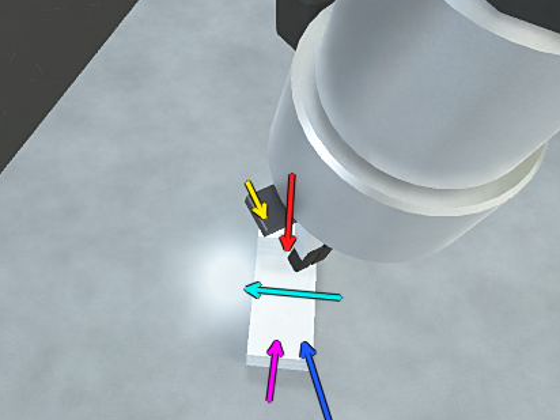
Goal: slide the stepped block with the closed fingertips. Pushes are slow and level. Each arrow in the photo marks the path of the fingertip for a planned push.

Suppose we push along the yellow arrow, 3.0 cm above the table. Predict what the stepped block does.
It slides along with almost no turn.

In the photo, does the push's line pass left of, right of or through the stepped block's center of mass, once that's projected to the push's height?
Through it

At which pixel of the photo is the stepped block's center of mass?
(284, 277)

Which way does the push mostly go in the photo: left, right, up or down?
down

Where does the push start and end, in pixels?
From (247, 183) to (264, 216)
